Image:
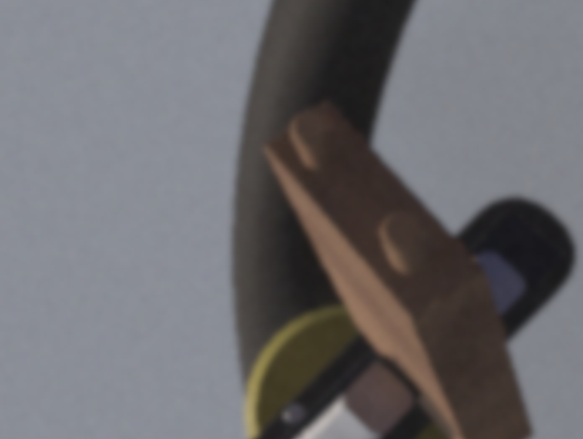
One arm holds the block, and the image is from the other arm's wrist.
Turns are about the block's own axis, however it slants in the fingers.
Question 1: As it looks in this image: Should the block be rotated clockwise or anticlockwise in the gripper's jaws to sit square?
Anticlockwise

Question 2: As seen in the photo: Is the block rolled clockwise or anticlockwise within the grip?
Clockwise

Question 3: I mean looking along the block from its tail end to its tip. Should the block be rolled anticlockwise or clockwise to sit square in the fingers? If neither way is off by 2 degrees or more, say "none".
Clockwise

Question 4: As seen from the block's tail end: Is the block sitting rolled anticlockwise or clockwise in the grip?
Anticlockwise

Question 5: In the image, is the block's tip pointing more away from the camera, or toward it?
Toward
